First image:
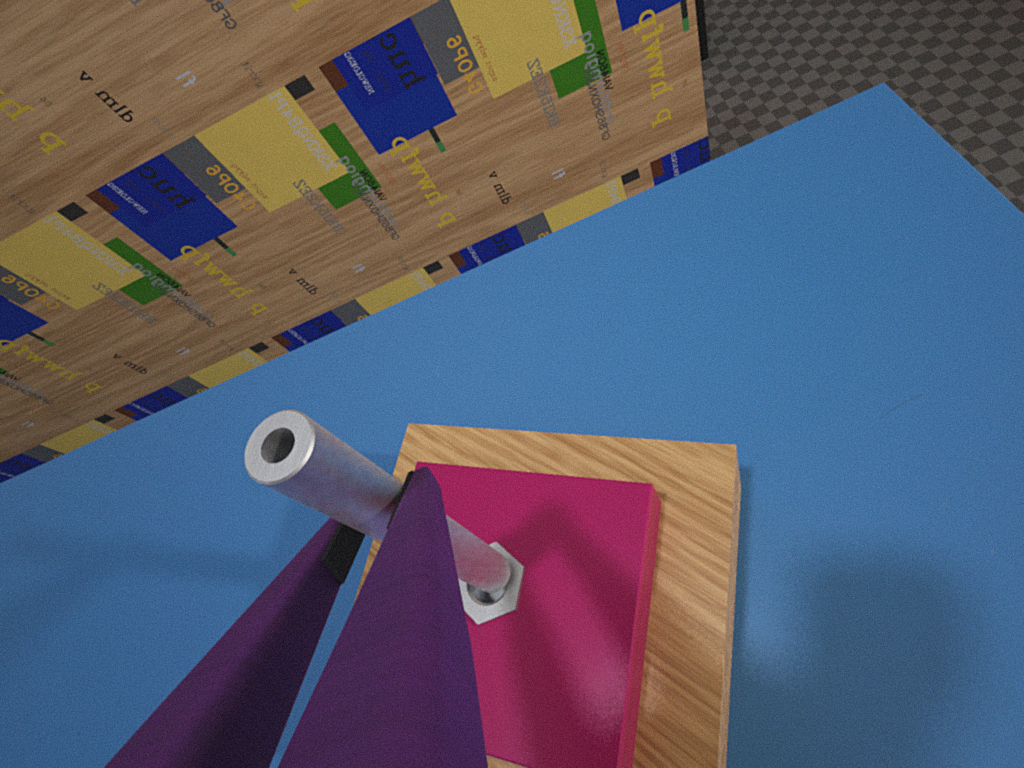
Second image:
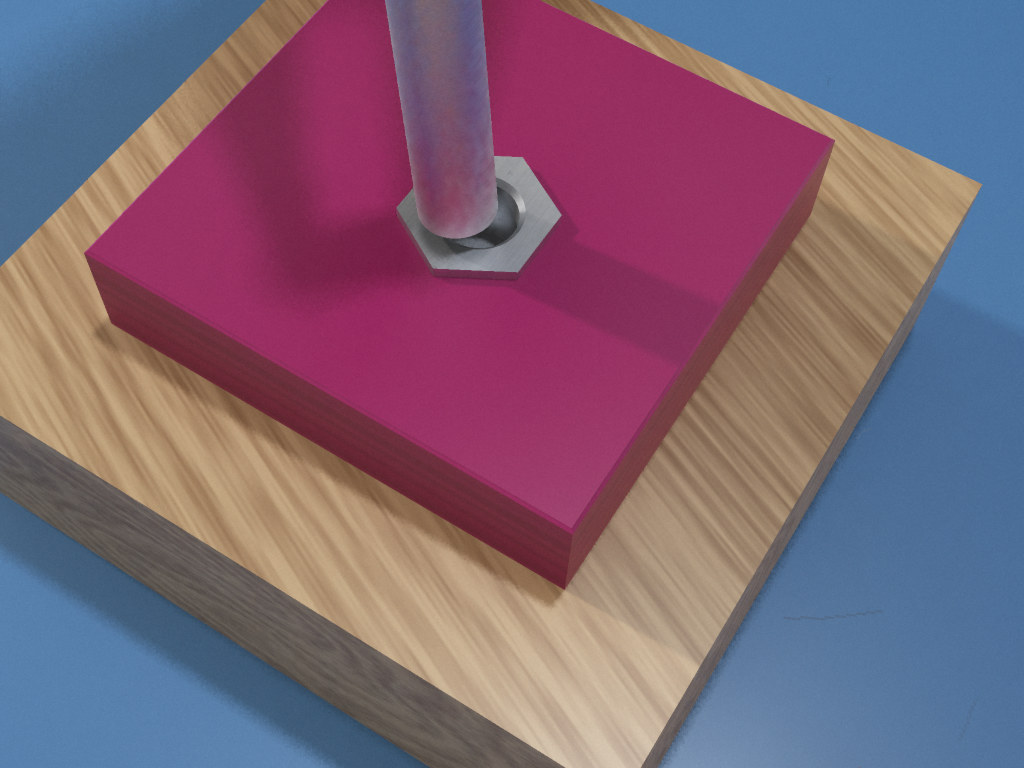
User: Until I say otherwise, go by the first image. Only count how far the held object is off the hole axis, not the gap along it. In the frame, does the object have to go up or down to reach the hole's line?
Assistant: It has to go down in the frame.

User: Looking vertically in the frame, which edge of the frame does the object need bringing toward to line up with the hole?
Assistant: The bottom edge

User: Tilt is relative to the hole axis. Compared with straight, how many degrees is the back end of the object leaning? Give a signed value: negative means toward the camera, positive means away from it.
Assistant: -5°

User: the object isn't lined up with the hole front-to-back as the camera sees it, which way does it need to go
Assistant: back, away from the camera
